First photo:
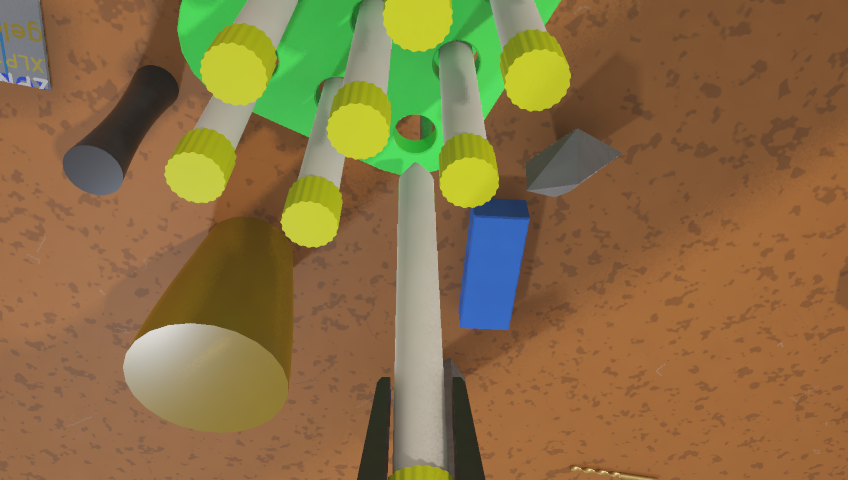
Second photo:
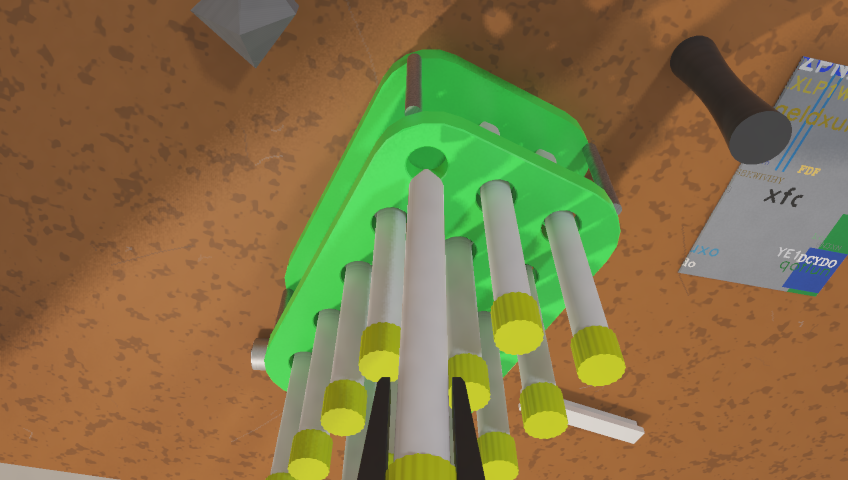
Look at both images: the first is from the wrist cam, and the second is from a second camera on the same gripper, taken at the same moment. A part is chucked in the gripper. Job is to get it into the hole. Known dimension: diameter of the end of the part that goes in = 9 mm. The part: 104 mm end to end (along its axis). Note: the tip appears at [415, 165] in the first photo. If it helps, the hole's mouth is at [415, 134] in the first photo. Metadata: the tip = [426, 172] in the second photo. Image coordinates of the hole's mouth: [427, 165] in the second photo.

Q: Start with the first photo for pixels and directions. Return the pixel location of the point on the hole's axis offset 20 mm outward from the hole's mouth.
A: [414, 172]
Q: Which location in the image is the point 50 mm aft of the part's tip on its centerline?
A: [417, 293]
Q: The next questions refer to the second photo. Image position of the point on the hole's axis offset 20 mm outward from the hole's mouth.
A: [427, 205]
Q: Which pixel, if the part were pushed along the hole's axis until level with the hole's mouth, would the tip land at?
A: [426, 153]
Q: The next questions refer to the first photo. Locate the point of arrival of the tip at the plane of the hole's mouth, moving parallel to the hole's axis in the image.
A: [416, 147]
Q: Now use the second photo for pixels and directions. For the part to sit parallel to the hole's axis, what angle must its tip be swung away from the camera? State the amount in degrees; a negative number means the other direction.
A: -1.4
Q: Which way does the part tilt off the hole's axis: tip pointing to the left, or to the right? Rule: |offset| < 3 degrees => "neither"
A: neither
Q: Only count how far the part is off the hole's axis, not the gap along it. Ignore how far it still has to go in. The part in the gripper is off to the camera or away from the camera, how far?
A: To the camera, 3.9 mm.
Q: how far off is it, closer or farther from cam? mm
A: closer, 3.9 mm
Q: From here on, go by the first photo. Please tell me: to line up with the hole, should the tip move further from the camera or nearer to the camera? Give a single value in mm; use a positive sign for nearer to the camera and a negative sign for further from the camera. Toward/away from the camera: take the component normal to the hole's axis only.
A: 3.9
